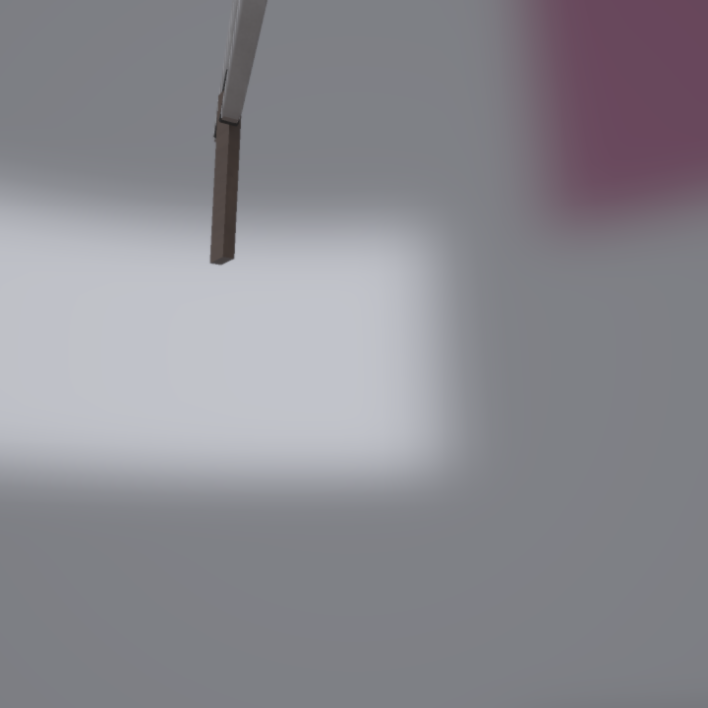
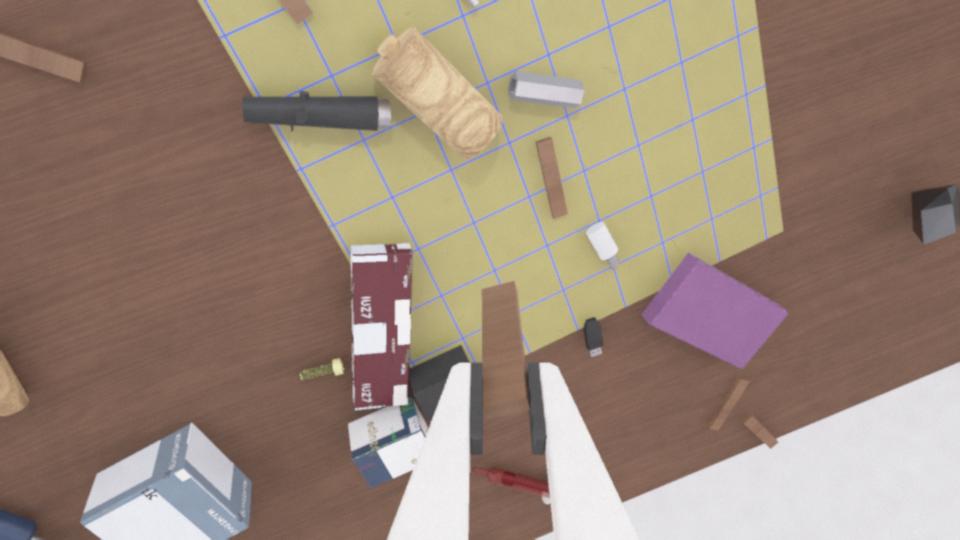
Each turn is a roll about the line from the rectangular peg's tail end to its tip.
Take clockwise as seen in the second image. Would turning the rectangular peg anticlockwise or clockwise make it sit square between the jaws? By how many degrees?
16 degrees clockwise

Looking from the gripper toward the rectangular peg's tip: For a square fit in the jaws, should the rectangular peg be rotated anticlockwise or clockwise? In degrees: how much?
16 degrees clockwise

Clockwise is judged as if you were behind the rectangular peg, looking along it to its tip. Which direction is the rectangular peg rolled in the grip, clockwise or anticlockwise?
Anticlockwise

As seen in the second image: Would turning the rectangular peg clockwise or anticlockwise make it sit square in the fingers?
Clockwise
